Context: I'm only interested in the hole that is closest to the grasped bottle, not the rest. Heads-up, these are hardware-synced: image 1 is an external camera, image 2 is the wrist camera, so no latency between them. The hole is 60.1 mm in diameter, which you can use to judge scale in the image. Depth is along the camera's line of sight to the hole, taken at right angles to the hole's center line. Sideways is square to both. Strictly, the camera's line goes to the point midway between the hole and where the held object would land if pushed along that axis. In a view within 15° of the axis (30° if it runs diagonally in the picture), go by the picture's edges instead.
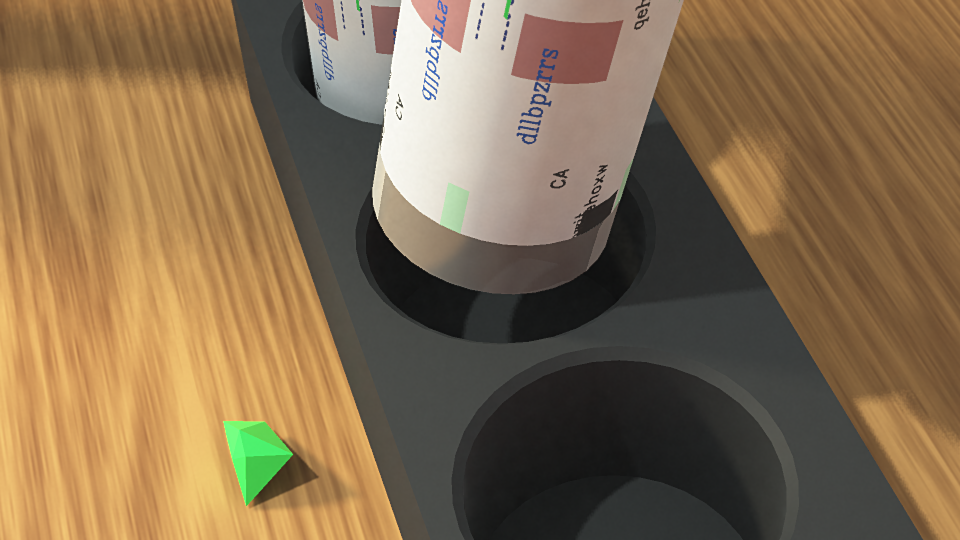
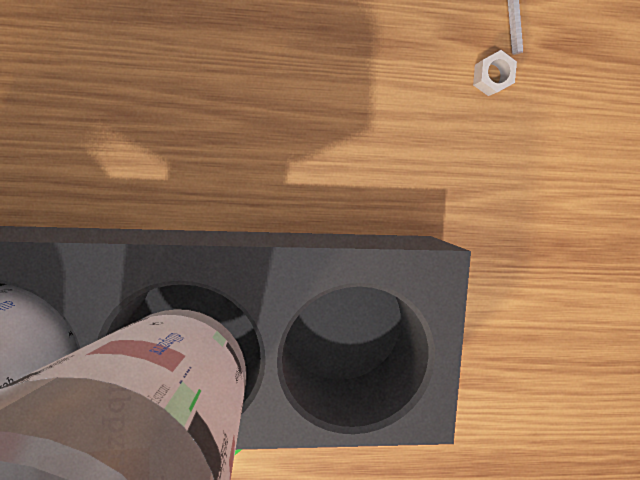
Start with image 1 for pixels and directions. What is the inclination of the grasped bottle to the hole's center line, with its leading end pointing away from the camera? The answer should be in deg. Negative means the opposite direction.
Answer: -1
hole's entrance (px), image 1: (505, 228)
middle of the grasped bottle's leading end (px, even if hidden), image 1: (490, 210)
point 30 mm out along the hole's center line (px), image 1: (501, 124)
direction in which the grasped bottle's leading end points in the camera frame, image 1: [-0.16, 0.67, 0.72]
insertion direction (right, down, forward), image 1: [0.04, 0.67, 0.74]
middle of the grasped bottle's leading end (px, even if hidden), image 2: (177, 377)
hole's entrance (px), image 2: (181, 361)
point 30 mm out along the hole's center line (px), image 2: (156, 405)
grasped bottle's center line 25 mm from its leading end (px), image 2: (159, 401)
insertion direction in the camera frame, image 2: [-0.09, -0.15, 0.99]
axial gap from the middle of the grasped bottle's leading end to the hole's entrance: 6.5 mm
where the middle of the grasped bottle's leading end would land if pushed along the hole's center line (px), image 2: (181, 369)
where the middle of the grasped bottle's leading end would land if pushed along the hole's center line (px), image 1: (491, 231)
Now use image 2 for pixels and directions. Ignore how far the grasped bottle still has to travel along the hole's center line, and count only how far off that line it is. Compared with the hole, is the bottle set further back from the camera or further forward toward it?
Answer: Further back
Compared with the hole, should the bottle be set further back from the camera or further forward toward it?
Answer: Further forward
